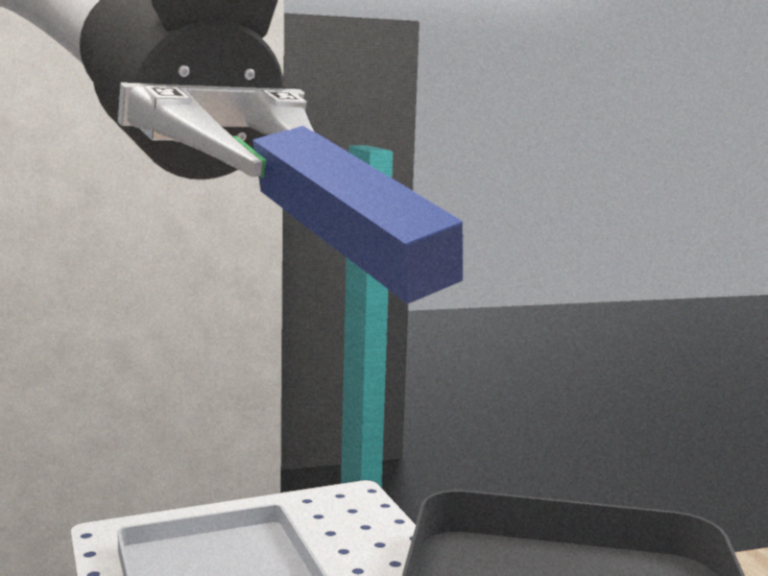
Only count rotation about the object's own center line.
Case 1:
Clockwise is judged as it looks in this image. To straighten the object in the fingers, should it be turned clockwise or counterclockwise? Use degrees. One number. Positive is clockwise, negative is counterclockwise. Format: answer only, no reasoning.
16
